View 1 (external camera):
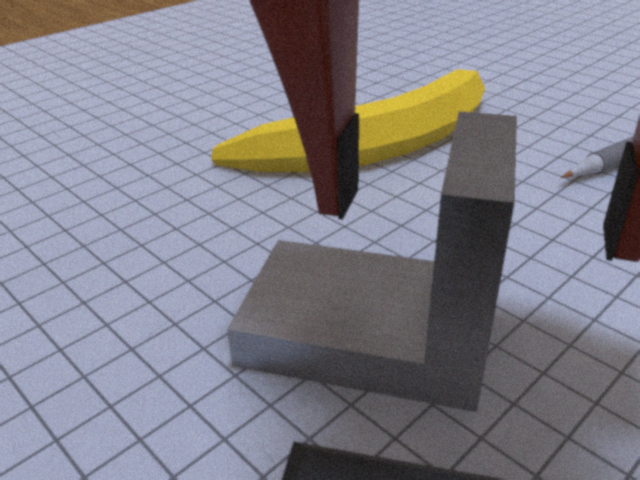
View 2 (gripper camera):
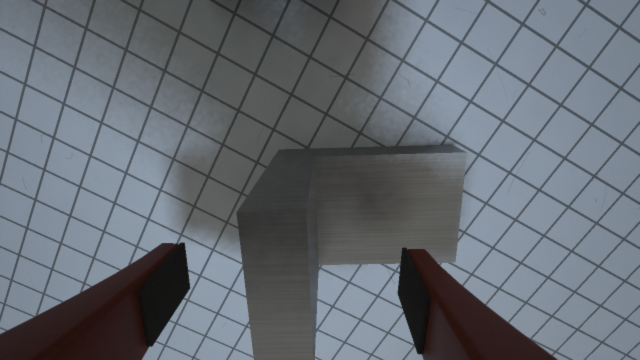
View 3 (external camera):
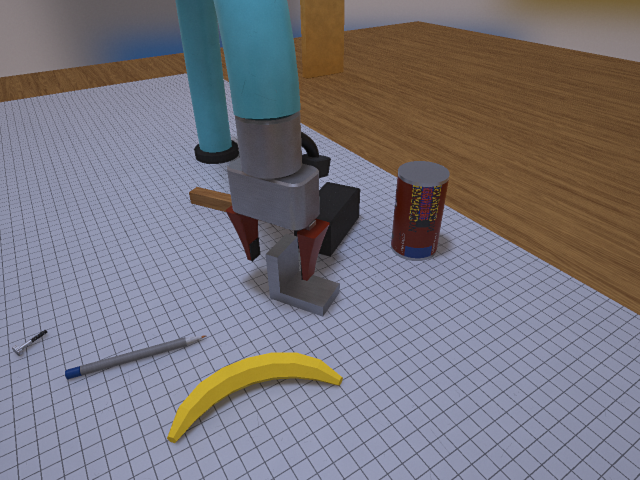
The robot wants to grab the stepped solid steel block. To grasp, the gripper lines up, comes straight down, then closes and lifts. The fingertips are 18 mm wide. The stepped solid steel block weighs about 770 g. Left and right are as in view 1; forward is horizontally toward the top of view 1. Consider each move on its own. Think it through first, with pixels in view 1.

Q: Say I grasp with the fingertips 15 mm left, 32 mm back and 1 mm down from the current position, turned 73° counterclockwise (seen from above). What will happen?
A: Open fingertips: (358, 389) and (492, 229)
Their height above the table: 42 mm
Way in: a finger hits the stepped solid steel block at (516, 144).
Answer: A finger hits the stepped solid steel block on the way in.

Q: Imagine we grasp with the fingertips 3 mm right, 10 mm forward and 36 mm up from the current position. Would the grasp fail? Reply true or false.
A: Open fingertips: (361, 78) and (636, 103)
Their height above the table: 79 mm
Way in: clear.
Between the pads: nothing. They close 9 mm short of it.
Answer: true

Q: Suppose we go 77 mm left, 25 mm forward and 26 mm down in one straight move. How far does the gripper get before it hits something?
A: Path of the gripper's tip: (470, 222) to (227, 250)
Height above the table: 43 mm to 16 mm
After 28 mm, a finger hits the stepped solid steel block at (496, 268).
Answer: About 28 mm

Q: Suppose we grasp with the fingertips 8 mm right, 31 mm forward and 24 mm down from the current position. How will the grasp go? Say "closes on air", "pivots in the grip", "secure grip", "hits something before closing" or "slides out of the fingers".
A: Open fingertips: (370, 217) and (576, 248)
Their height above the table: 18 mm
Way in: clear.
Between the pads: nothing. They close 7 mm to the side of it.
Answer: closes on air
